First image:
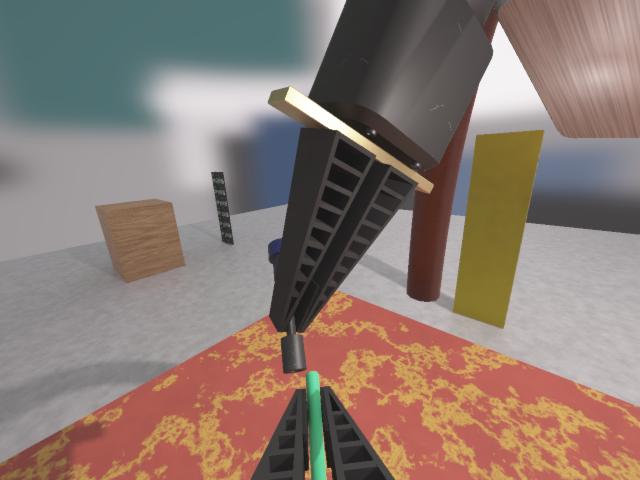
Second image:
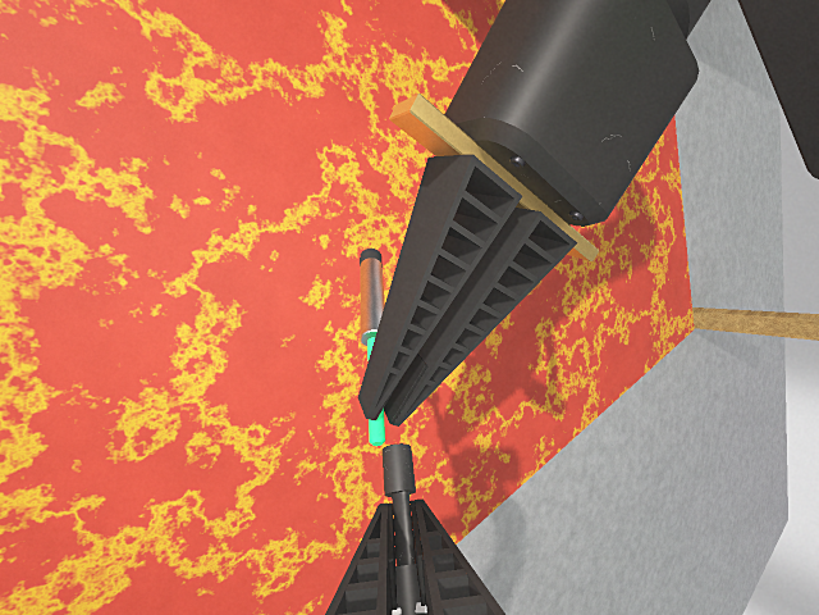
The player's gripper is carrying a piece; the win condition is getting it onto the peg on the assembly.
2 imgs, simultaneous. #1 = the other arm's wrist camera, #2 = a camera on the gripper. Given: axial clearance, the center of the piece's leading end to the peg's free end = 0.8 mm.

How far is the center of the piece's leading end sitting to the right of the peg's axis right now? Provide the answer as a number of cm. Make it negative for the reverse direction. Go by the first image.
-0.88
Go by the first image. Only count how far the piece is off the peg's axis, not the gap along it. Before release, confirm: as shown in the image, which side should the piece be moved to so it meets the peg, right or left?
Right
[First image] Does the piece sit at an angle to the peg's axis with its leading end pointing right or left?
Right
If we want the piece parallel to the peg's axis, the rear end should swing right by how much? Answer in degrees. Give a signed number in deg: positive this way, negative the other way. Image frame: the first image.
+4
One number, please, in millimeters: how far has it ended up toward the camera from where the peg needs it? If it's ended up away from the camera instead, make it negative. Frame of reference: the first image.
+1.3 mm
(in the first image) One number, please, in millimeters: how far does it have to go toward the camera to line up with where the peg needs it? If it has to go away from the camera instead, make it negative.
-1.3 mm
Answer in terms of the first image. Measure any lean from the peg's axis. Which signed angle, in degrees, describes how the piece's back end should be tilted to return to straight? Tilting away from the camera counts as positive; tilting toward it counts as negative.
-5°
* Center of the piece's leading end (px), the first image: [295, 371]
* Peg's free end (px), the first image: [311, 371]
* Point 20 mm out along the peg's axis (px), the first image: [309, 332]
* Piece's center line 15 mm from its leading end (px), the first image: [292, 341]
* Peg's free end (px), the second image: [377, 444]
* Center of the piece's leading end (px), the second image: [396, 448]
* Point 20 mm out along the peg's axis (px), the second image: [379, 496]
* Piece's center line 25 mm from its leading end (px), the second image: [402, 515]
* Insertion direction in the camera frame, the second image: [-0.10, -0.71, 0.70]
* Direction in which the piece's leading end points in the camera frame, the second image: [-0.11, -0.78, 0.61]
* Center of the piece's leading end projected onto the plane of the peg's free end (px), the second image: [396, 446]
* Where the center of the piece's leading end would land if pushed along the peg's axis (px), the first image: [295, 373]
